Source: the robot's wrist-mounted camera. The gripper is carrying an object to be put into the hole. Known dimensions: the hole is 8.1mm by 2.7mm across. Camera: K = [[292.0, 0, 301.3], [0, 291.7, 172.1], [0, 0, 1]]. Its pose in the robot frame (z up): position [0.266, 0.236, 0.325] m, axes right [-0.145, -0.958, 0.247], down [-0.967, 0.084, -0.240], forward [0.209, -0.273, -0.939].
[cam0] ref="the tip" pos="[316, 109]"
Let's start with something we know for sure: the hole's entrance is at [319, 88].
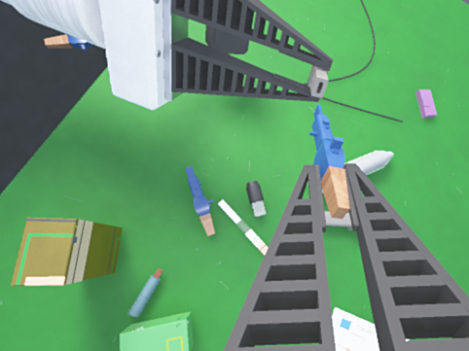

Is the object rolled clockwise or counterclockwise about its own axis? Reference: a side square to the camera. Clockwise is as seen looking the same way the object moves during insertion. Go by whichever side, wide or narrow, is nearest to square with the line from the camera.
Clockwise
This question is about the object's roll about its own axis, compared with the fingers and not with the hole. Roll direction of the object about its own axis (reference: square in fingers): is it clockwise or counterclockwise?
Clockwise
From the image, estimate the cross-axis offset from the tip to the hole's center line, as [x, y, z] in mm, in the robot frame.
[0.1, -3.5, 1.6]
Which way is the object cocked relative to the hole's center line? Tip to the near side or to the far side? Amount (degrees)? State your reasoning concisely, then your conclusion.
If it were straight, the object would be seen about 29° from end-on
It's seen about 34° from end-on
Its back end leans 34 - 29 = 5° to the far side, so its tip points to the near side
=> Near side, 5°
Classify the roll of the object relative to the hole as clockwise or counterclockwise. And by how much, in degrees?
Clockwise, 3°
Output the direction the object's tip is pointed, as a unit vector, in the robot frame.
[0.84, -0.17, -0.51]
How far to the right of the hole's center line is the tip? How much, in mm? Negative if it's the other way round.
-3.8
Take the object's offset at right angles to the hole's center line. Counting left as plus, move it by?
-3.8 mm
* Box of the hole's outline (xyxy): [316, 81, 323, 94]
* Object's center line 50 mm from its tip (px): [330, 168]
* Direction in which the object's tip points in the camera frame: [-0.09, -0.71, 0.70]
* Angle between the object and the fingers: 5°
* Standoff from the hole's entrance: 27.2 mm
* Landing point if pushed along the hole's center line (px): [314, 89]
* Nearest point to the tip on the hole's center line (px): [323, 108]
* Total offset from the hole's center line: 3.9 mm
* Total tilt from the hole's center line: 5°
